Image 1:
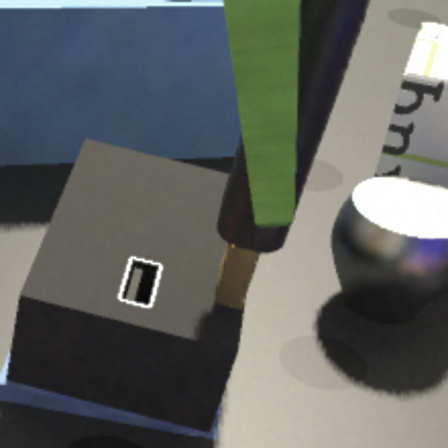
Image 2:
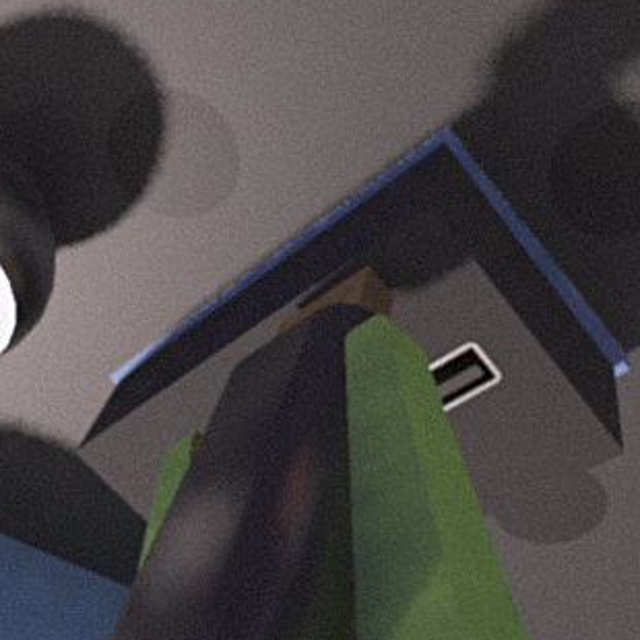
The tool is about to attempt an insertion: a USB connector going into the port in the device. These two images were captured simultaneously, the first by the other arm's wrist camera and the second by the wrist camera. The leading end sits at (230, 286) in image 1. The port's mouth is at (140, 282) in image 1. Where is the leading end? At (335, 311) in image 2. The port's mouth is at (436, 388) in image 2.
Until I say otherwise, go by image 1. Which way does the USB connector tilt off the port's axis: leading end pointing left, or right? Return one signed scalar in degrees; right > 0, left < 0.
0
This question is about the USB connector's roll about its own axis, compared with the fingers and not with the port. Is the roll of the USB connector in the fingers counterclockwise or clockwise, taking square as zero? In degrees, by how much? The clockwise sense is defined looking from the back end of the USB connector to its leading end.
0 degrees
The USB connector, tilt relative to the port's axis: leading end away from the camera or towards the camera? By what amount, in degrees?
0 degrees
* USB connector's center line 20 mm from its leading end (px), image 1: (267, 176)
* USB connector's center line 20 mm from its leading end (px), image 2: (298, 421)
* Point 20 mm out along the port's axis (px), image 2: (419, 506)
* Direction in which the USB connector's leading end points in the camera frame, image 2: [0.23, -0.59, 0.77]
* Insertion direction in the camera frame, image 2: [0.23, -0.59, 0.77]
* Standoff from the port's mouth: 1.9 mm
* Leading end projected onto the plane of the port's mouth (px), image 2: (338, 302)
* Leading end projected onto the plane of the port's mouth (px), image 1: (227, 296)
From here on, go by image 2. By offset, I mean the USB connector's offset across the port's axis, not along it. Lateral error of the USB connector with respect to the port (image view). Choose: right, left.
Left
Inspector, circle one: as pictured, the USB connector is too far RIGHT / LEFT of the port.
Left
